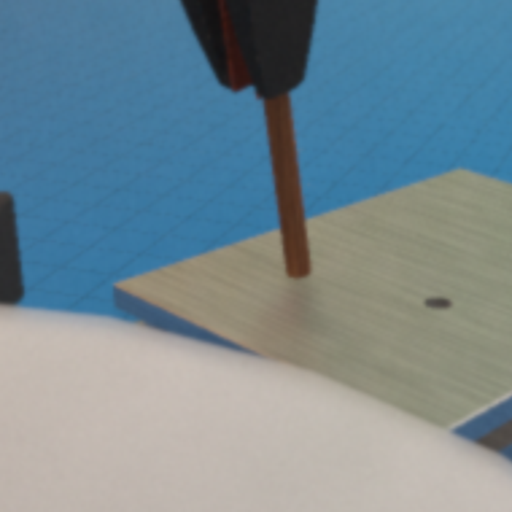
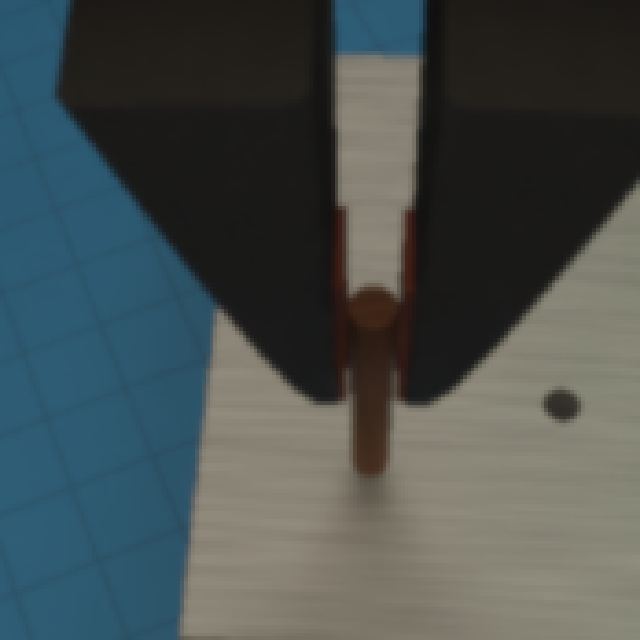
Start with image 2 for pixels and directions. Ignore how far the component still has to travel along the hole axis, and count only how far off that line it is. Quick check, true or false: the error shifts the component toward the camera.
True

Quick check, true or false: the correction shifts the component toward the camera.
False

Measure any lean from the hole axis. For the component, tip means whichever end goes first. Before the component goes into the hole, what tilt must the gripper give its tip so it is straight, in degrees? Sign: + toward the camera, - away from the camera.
+9°

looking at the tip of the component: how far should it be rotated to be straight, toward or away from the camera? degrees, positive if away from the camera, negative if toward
-9°

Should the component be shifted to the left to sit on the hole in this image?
No
